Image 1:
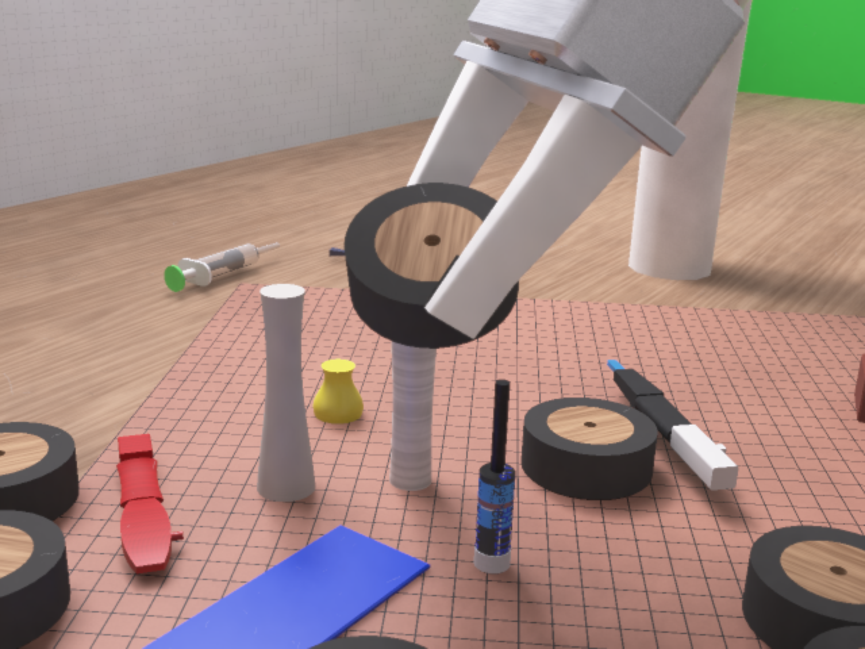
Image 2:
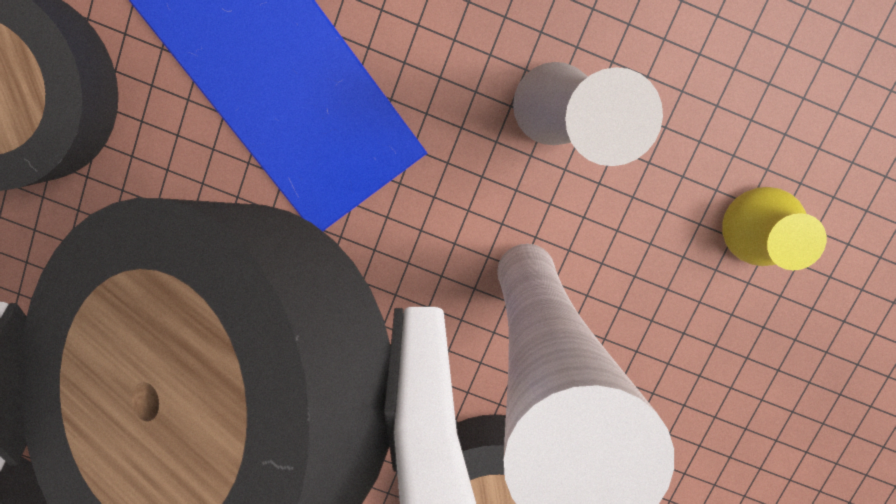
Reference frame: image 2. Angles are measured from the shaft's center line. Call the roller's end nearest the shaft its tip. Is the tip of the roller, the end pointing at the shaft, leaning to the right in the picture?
Yes
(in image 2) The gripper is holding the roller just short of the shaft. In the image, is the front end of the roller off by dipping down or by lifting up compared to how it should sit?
down
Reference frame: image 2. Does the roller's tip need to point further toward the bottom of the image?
No
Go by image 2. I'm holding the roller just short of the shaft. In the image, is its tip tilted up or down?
Down
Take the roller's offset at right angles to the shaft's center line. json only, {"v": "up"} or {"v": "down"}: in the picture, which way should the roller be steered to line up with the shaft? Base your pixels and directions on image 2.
{"v": "down"}
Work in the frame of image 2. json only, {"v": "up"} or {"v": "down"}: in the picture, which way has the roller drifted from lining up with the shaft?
{"v": "up"}
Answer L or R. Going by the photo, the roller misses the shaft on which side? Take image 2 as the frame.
R
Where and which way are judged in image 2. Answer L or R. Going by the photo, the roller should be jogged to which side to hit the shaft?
L
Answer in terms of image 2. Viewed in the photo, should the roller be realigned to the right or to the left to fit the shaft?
Left
